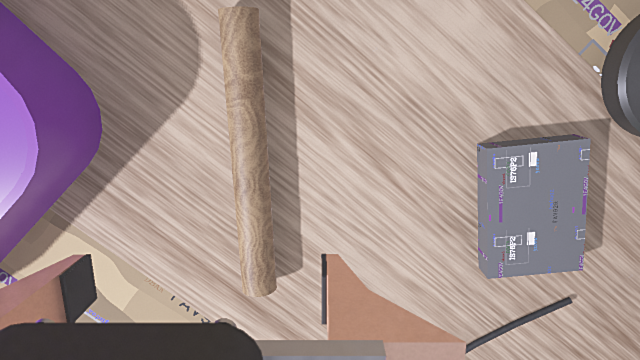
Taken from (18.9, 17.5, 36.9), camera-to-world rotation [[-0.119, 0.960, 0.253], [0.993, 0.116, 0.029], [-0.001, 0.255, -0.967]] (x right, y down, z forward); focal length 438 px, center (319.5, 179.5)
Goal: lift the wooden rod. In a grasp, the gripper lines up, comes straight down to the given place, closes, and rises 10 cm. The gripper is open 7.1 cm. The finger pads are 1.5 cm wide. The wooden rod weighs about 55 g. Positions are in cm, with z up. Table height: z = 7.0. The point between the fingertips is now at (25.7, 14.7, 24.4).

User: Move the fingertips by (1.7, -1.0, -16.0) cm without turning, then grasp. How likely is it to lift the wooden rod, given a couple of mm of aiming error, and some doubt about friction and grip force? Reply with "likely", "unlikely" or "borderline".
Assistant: likely

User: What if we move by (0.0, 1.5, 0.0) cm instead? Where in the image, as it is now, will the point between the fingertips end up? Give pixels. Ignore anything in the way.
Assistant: (254, 281)
